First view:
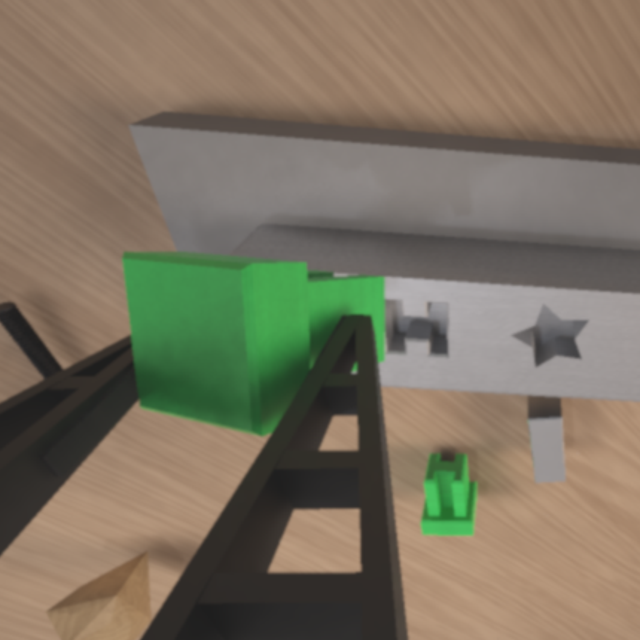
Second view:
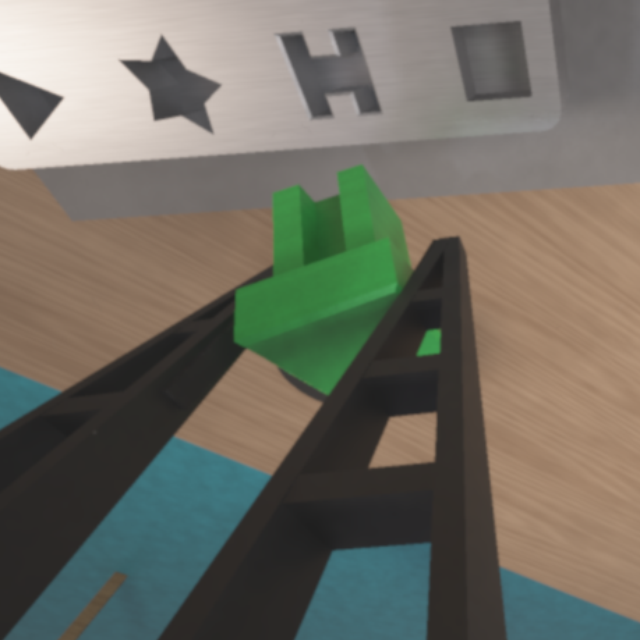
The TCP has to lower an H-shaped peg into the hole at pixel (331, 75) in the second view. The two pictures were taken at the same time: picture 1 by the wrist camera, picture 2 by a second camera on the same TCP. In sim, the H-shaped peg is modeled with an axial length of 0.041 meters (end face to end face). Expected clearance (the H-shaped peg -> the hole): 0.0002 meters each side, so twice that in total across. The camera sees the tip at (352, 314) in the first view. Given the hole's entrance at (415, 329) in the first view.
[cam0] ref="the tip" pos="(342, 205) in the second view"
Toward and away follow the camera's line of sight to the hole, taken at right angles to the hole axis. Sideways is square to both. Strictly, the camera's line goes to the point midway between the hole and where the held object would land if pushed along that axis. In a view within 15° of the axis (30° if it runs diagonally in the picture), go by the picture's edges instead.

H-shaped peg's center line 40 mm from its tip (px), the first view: (192, 342)
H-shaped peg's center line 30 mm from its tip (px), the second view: (354, 304)
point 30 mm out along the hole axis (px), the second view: (259, 98)
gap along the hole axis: 30 mm
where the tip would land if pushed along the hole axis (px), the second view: (391, 164)
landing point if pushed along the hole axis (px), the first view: (381, 256)
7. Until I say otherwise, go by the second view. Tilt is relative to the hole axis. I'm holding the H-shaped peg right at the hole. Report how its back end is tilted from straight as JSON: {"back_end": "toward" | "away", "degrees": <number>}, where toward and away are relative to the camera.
{"back_end": "toward", "degrees": 13}
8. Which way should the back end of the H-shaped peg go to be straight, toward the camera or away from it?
Away from the camera, by 13°.
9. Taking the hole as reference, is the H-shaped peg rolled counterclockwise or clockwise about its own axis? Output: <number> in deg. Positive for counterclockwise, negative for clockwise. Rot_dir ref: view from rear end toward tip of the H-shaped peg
5
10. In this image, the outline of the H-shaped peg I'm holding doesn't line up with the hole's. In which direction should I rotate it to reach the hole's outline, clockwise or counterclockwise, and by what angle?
Clockwise, 5°.
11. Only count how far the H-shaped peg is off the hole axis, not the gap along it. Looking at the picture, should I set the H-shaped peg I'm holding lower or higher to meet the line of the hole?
higher
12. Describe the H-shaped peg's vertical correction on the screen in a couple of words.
Move it up
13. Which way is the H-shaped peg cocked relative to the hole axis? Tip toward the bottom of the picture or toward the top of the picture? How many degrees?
up, 29°
